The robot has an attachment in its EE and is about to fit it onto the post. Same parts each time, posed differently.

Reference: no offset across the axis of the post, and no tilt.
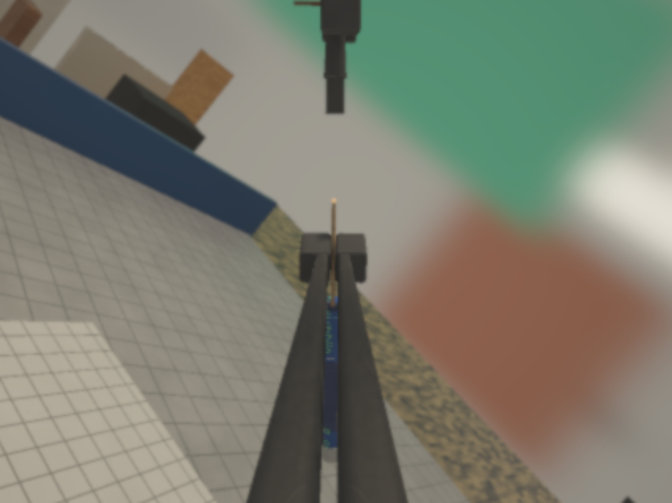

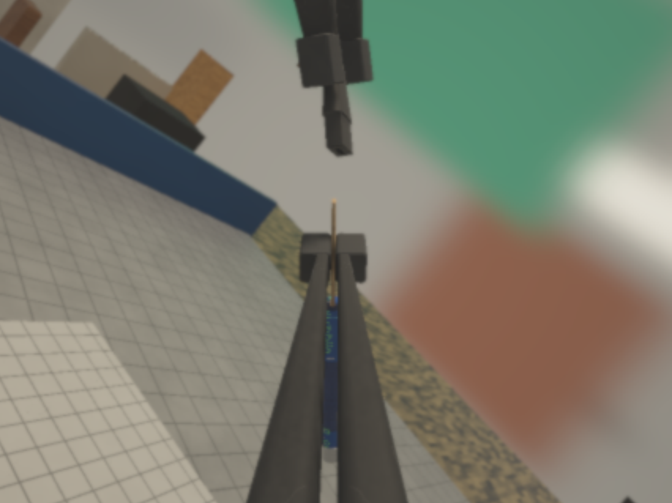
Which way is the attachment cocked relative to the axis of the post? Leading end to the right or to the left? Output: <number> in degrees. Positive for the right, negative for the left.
5

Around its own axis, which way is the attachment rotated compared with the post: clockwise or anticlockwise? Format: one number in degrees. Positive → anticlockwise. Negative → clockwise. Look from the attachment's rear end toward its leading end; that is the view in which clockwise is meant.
-18

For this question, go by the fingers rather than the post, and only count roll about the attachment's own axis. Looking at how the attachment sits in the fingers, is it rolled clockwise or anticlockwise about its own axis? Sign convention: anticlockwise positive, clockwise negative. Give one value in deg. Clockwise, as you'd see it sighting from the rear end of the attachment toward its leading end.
9

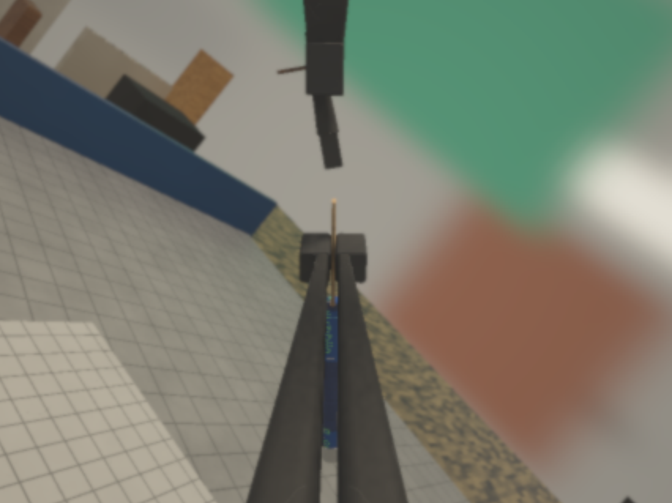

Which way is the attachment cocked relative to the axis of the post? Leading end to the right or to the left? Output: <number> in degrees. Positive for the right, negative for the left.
10

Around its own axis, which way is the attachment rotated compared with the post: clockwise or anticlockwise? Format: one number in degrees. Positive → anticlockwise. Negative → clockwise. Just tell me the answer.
-2

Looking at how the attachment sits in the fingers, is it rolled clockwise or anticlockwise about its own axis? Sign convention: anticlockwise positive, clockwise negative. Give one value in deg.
0

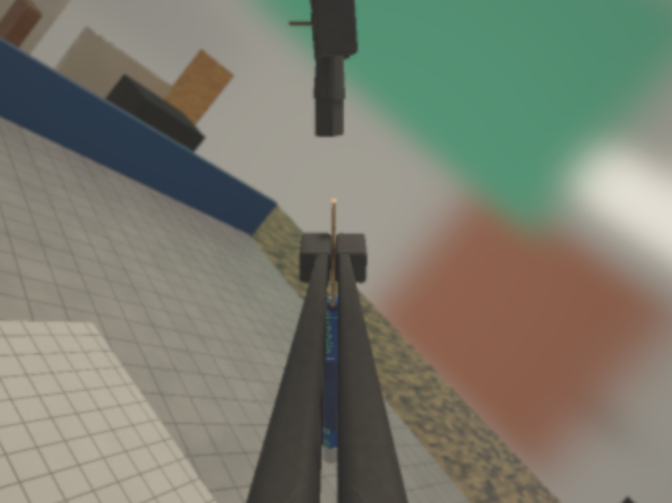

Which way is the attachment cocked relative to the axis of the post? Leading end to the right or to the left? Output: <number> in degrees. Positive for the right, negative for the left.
0

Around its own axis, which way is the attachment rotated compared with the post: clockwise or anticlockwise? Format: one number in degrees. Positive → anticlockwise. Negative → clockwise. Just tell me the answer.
-19

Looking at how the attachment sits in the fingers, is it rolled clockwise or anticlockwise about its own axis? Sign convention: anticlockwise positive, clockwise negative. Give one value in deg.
-22

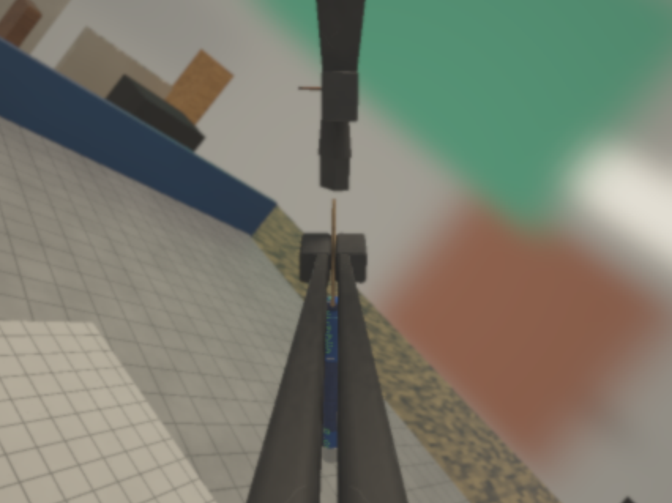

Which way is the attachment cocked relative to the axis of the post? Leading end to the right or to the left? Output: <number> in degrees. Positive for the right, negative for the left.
0

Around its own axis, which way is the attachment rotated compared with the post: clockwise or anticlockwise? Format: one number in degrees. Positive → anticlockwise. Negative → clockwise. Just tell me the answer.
29

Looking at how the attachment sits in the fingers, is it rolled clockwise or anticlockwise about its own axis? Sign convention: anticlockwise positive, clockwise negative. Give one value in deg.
29

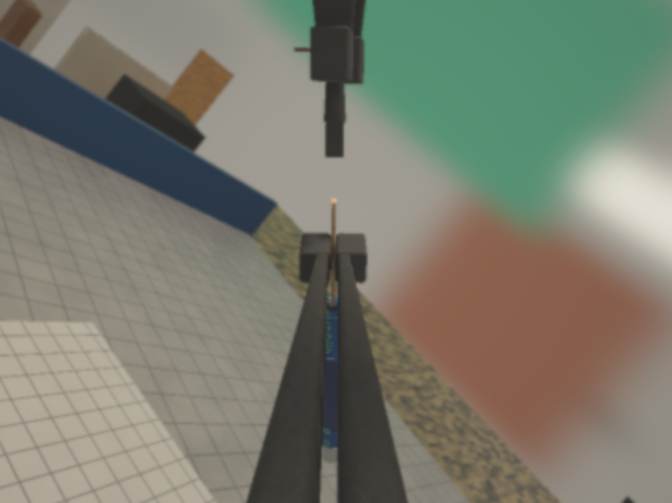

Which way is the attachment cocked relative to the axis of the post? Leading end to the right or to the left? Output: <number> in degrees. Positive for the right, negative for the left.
0

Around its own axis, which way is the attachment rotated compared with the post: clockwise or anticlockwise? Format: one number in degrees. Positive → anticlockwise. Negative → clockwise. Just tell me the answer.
0

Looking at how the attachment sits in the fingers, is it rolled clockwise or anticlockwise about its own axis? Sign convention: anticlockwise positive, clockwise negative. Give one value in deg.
12

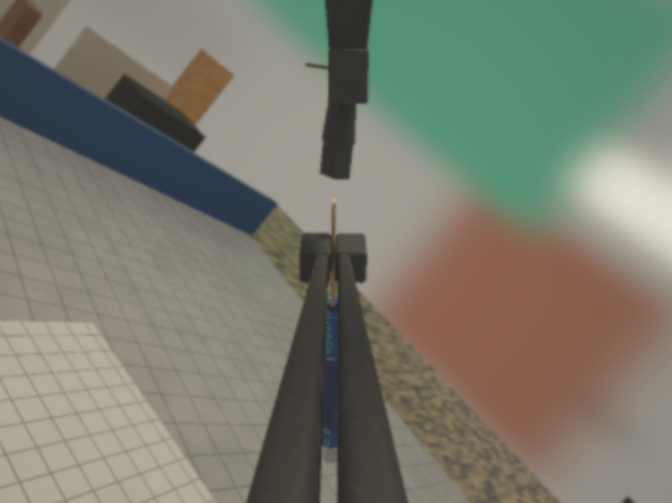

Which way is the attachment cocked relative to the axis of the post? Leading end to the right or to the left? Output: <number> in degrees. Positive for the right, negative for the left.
-5

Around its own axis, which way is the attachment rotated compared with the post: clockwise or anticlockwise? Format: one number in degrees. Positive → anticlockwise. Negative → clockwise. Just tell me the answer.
24

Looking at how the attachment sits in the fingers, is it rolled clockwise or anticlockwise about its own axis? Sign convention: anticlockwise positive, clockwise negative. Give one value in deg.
23

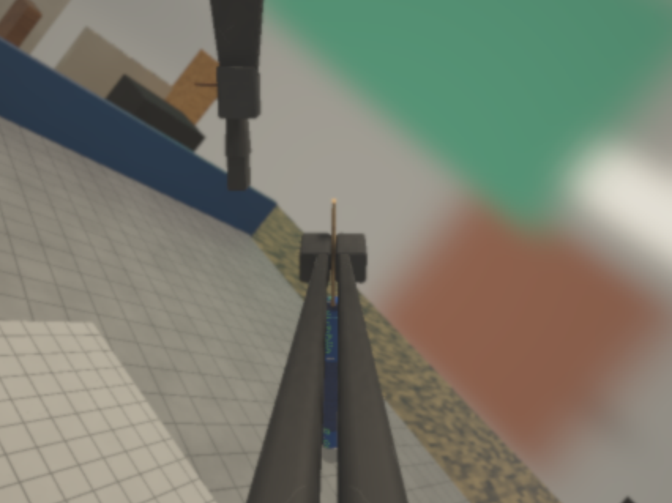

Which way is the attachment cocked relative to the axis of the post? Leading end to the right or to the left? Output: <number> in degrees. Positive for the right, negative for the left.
0

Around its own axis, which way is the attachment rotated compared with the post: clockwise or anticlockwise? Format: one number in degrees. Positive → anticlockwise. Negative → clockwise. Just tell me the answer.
1

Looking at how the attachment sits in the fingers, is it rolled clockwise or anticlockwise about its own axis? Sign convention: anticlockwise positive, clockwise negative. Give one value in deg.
-5
